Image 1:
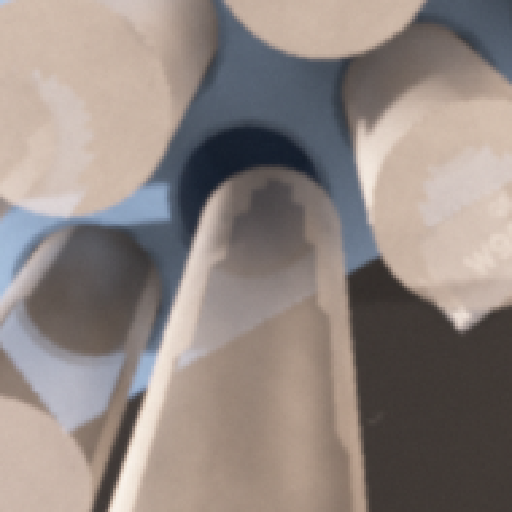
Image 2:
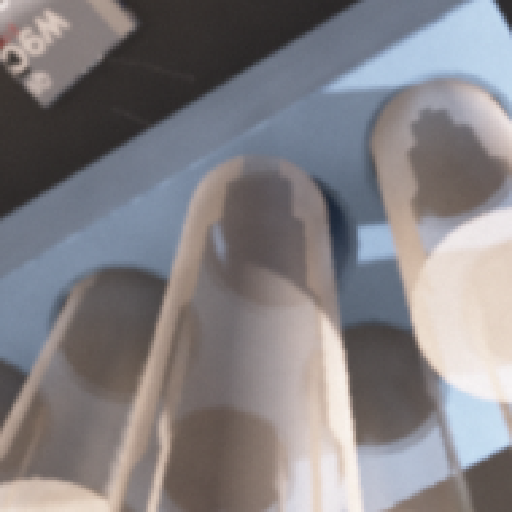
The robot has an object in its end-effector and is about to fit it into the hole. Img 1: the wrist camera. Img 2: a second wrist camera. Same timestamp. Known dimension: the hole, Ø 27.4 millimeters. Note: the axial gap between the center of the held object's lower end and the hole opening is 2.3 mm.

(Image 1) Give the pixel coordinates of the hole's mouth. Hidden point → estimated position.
(249, 199)
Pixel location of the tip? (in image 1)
(270, 233)
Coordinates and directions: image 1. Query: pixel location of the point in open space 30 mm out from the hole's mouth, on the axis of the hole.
(241, 247)
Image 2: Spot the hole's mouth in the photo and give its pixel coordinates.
(279, 245)
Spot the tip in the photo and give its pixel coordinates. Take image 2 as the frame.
(258, 220)
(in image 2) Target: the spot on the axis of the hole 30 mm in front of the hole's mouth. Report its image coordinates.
(277, 306)
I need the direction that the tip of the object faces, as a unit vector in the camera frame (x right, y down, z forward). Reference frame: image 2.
[-0.01, -0.31, 0.95]
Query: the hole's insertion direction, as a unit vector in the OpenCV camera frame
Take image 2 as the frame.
[0.00, -0.32, 0.95]
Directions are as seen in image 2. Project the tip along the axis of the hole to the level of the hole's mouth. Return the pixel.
(258, 216)
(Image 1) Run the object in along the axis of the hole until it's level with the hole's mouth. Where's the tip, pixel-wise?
(271, 230)
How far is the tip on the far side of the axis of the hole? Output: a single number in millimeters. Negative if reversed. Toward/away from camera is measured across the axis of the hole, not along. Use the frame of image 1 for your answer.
+5
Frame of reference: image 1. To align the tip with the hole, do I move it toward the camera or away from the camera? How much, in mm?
toward, 5 mm
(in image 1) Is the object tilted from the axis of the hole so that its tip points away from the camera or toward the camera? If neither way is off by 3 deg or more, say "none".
none
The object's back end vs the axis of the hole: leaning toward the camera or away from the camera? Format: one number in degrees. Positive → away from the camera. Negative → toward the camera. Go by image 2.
-1
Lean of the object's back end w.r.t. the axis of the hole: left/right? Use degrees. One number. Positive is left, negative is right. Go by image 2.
-1
